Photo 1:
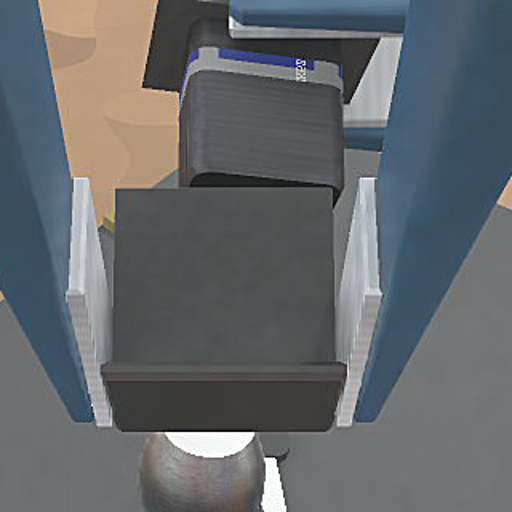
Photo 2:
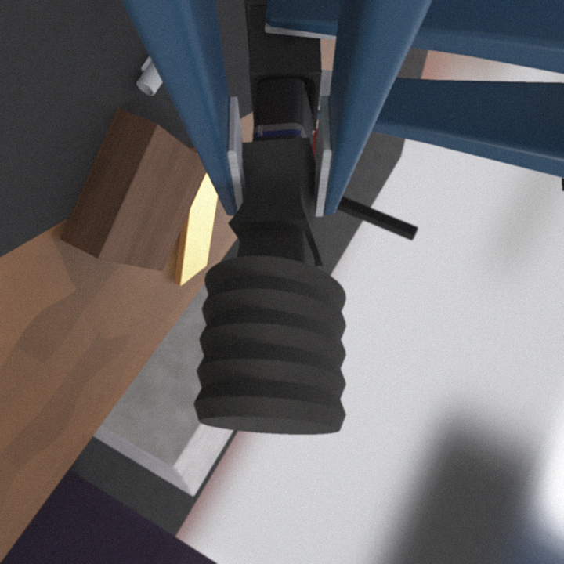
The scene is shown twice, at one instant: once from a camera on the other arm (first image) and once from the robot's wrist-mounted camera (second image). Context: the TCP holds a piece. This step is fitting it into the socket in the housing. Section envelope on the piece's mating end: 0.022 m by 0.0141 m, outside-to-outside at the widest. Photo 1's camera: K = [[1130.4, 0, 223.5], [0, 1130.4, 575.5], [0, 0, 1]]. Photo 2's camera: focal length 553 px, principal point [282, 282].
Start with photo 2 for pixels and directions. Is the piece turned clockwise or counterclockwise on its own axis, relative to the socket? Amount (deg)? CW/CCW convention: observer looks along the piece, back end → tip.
Counterclockwise, 11°

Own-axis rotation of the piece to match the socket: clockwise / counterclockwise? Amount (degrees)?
Clockwise, 11°

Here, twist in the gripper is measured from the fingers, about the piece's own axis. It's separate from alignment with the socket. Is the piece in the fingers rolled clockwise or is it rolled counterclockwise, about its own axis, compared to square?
Counterclockwise

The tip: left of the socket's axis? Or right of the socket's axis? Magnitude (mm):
0 mm

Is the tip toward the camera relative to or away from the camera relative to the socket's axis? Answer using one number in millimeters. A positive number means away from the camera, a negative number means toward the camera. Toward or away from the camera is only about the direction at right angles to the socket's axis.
-5

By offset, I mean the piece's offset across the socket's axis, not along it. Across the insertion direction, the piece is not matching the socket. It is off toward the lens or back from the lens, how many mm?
Toward the lens, 5 mm.

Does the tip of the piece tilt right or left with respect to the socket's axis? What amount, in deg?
Right, 3°

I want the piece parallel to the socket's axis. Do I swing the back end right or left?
Right

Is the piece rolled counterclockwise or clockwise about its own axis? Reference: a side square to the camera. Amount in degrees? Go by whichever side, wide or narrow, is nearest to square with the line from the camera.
Counterclockwise, 12°

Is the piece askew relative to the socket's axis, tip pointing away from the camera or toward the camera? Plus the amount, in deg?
0°
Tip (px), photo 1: [259, 204]
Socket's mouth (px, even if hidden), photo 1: [224, 223]
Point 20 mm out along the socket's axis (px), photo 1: [224, 93]
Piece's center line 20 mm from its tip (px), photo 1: [259, 79]
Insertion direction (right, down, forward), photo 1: [0.00, 0.99, -0.17]
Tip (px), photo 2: [285, 102]
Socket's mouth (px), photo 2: [285, 105]
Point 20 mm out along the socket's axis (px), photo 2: [286, 162]
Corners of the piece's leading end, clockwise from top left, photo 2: [255, 81], [302, 76], [312, 121], [271, 125]
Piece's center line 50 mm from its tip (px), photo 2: [279, 258]
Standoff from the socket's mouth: 3 mm
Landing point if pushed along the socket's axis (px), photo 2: [285, 94]
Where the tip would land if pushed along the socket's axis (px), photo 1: [260, 223]

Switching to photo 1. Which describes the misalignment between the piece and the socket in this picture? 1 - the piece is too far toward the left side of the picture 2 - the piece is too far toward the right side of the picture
2

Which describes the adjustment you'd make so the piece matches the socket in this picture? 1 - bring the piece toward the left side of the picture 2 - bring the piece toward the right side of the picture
1
